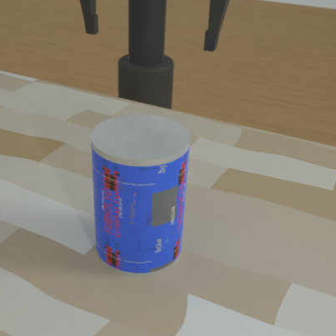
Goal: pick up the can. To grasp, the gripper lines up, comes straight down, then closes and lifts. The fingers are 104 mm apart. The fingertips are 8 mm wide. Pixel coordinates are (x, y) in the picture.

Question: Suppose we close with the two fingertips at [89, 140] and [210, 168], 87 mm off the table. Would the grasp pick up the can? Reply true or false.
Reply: true
